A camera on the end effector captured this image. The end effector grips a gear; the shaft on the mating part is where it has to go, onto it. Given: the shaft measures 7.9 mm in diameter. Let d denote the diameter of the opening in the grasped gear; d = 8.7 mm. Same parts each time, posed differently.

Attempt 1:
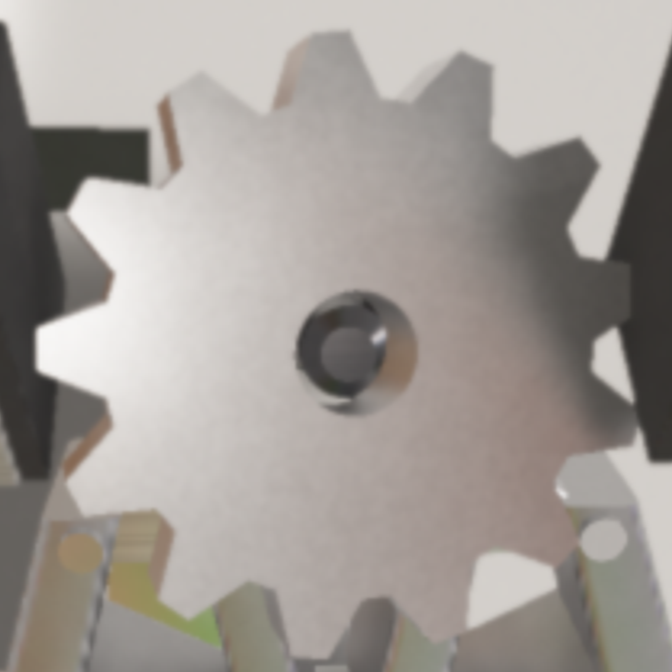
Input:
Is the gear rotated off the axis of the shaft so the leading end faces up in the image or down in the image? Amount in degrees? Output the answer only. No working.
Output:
1° down
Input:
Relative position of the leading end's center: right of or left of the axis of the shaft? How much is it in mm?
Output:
2.2 mm left
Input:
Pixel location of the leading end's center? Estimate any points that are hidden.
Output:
(329, 345)
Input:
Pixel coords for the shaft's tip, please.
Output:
(348, 354)
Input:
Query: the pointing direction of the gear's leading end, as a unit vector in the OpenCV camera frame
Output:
[-0.15, -0.11, 0.98]

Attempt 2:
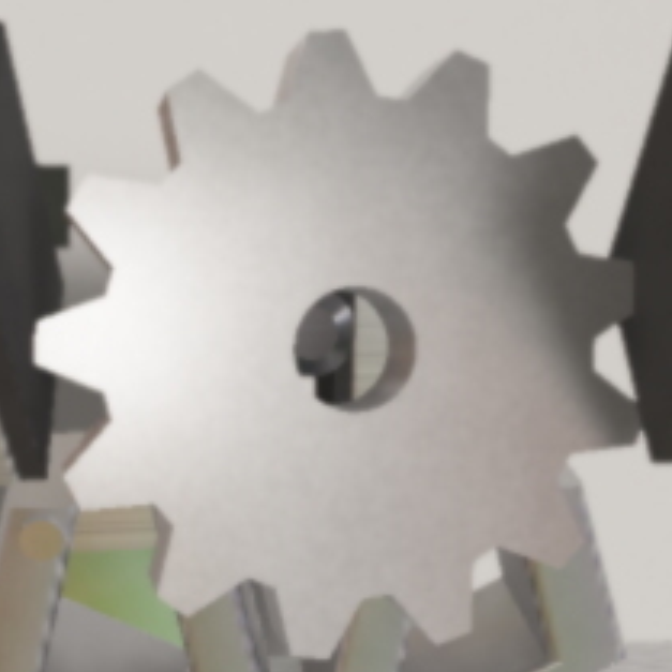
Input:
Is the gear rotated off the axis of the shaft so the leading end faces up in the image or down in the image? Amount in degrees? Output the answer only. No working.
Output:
3° down
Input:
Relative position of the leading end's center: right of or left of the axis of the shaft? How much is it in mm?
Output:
0.0 mm
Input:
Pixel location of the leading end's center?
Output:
(330, 347)
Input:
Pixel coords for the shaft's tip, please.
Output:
(311, 333)
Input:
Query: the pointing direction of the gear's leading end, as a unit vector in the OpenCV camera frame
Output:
[-0.13, -0.06, 0.99]

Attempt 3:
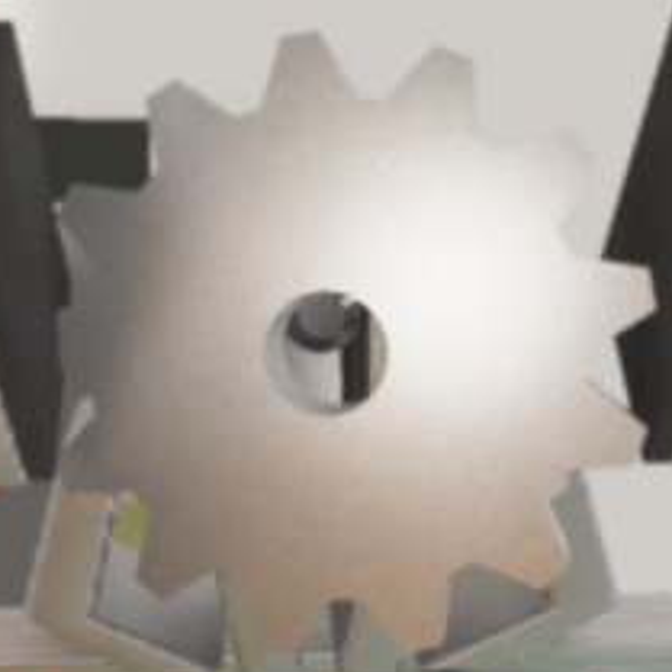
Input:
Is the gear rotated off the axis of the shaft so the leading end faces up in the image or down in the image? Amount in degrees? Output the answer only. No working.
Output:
2° down
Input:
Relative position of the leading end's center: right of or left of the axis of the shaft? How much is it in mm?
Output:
0.0 mm
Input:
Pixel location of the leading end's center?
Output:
(340, 345)
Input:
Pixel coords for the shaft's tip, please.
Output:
(321, 314)
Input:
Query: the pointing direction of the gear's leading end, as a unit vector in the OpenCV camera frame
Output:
[0.23, -0.11, 0.97]

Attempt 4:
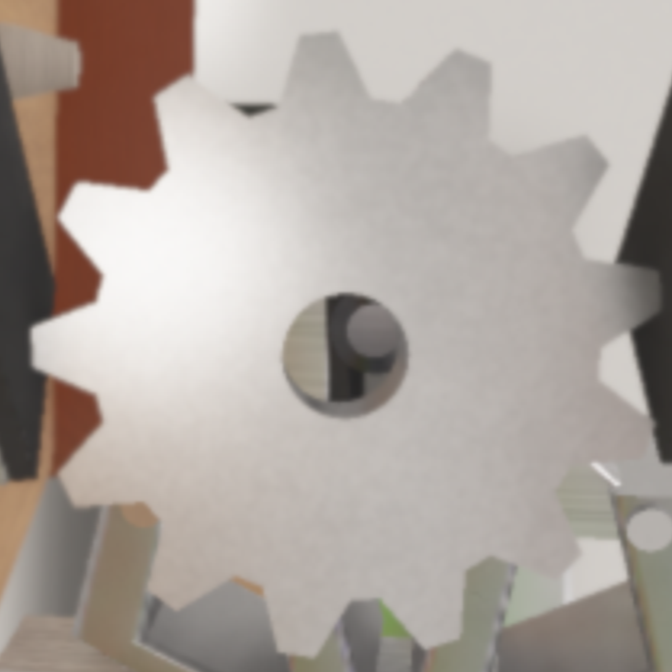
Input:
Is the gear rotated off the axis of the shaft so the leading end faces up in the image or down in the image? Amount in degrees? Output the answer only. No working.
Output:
0°
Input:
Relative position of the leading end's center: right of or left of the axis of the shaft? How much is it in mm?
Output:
1.3 mm left
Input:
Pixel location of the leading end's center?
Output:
(339, 344)
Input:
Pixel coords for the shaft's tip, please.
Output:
(373, 331)
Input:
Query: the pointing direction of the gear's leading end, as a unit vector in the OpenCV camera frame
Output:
[0.04, -0.15, 0.99]

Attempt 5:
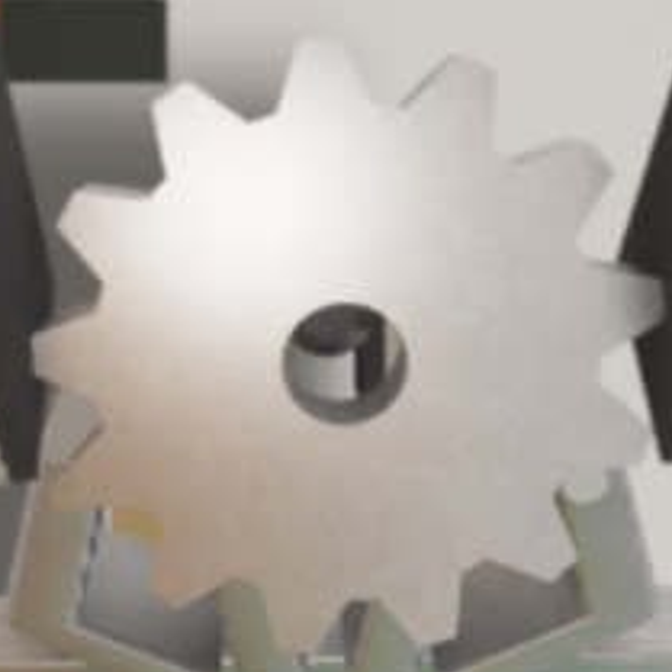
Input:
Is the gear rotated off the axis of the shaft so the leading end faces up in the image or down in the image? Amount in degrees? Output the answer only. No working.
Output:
0°
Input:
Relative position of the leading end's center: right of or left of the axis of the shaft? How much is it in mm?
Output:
0.3 mm right
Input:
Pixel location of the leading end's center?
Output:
(339, 342)
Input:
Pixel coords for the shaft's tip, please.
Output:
(329, 315)
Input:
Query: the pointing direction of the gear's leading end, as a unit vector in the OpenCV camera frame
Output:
[0.05, -0.24, 0.97]
